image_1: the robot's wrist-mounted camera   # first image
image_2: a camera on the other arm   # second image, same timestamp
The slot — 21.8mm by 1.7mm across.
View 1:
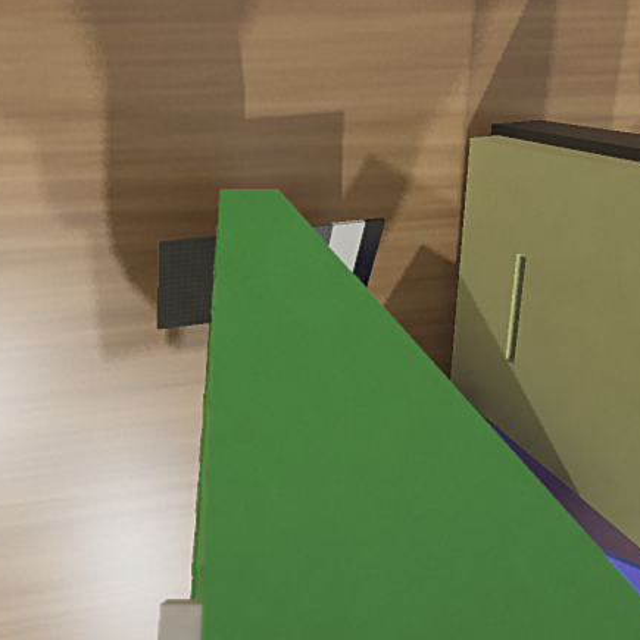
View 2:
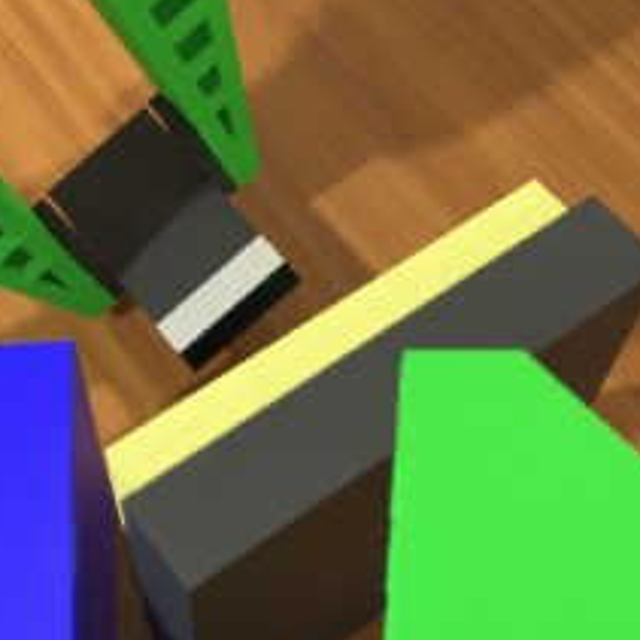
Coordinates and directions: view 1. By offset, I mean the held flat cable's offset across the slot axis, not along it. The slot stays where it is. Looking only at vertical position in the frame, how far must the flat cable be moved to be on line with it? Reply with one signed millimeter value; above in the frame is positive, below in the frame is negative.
-12.0 mm

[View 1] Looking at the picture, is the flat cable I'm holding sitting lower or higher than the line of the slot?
higher

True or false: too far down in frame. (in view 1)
False

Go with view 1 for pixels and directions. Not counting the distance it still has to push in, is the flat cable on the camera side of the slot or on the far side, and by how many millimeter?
On the far side, 1.1 mm.

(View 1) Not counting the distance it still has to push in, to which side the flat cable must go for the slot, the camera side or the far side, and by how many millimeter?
To the camera side, 1.1 mm.

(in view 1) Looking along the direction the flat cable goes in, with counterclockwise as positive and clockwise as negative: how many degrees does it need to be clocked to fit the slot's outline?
20°
